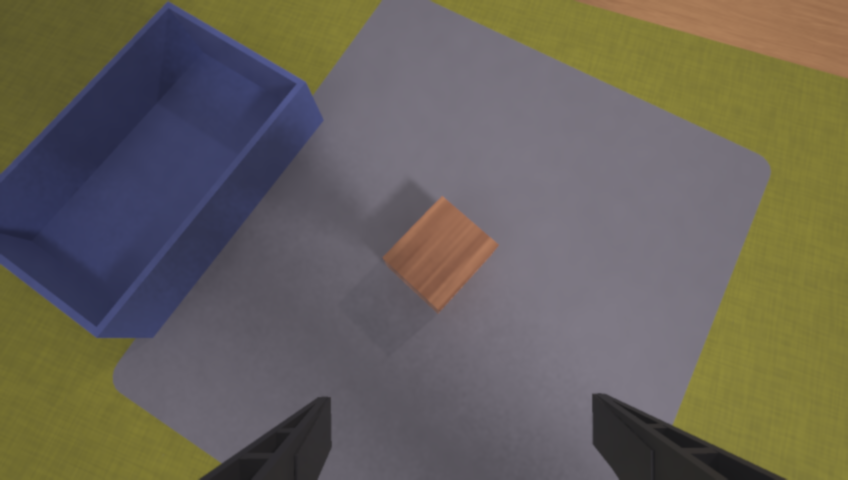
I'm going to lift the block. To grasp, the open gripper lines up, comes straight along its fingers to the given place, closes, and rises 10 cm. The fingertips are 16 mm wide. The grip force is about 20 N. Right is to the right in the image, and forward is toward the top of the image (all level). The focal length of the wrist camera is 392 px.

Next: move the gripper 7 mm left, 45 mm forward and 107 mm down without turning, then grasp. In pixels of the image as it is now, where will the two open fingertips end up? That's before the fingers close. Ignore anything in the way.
[365, 306] and [501, 304]

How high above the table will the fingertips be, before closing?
16 mm

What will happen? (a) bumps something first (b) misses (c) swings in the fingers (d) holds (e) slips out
e
